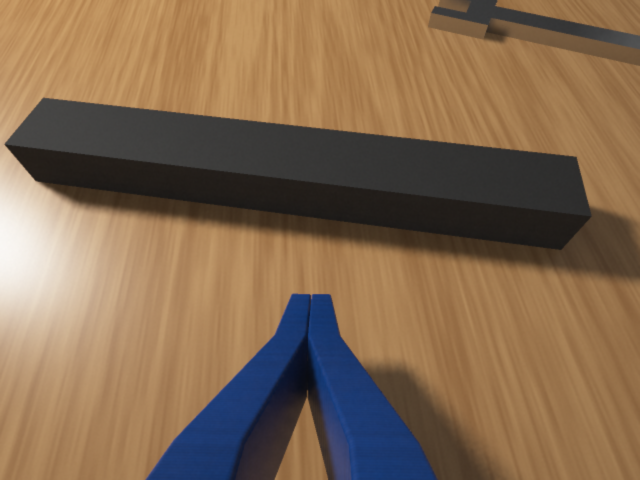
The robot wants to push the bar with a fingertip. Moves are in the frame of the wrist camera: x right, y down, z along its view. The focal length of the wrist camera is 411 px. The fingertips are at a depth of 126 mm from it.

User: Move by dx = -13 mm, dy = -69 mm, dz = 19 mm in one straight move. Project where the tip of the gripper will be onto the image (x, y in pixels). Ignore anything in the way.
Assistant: (276, 116)

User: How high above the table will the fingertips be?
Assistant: 36 mm

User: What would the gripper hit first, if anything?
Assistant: Nothing

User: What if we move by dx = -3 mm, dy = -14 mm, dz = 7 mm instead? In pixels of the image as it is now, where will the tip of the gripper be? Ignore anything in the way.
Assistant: (301, 274)

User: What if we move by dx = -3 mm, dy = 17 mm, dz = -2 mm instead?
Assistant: (300, 380)

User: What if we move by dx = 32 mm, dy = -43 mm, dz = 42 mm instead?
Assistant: (391, 195)

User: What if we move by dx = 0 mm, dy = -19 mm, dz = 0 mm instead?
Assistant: (311, 258)
